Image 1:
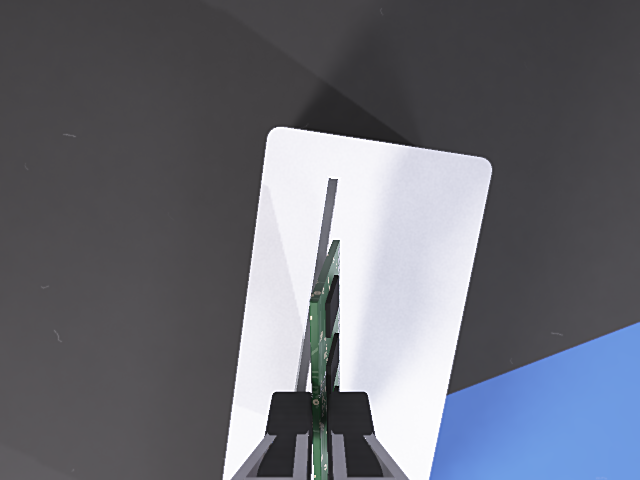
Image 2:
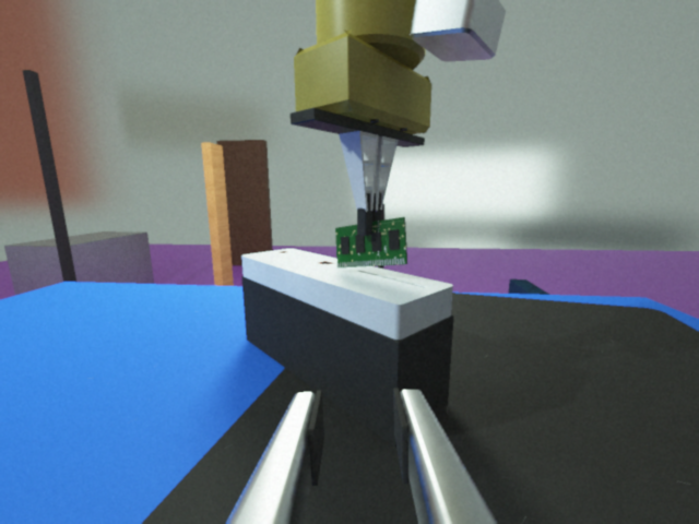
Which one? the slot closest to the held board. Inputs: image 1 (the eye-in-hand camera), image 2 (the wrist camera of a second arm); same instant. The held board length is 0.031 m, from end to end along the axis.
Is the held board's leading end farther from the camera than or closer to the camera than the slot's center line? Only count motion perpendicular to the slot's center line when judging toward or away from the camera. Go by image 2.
farther

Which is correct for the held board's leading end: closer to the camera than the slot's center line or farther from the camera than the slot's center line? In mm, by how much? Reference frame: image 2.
3 mm farther

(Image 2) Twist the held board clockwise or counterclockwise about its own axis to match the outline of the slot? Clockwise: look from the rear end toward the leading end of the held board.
clockwise

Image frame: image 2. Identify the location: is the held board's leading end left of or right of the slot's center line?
left

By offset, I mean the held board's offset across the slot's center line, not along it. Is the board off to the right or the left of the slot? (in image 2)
It's off to the left.

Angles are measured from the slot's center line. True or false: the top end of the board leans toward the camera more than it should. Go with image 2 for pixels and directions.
False

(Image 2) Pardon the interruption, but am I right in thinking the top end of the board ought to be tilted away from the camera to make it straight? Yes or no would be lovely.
No
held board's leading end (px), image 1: (336, 351)
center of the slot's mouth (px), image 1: (315, 295)
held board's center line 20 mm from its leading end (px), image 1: (324, 403)
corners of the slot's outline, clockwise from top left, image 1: (328, 178), (338, 179), (304, 403), (294, 401)
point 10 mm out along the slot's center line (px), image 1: (315, 306)
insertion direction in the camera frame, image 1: [0.00, -0.18, 0.98]
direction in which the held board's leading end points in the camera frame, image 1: [0.16, -0.35, 0.92]
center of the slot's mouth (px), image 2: (388, 278)
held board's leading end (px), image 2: (369, 266)
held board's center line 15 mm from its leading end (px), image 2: (368, 245)
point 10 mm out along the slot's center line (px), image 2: (388, 263)
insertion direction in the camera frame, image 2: [0.00, 0.98, 0.21]
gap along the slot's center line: 7 mm
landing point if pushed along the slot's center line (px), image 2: (369, 276)
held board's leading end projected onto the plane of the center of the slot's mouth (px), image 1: (335, 340)
